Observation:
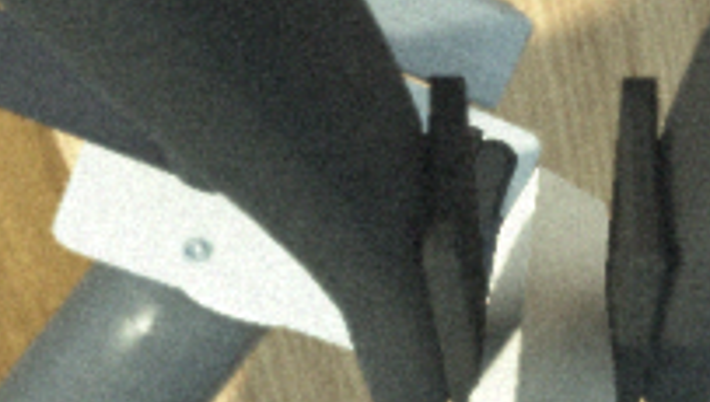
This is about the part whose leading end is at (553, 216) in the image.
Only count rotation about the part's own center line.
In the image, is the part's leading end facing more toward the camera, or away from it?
Away
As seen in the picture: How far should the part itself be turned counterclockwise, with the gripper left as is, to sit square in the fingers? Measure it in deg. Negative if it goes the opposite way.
+31
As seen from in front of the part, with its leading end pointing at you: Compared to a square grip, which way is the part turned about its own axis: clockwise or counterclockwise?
Counterclockwise
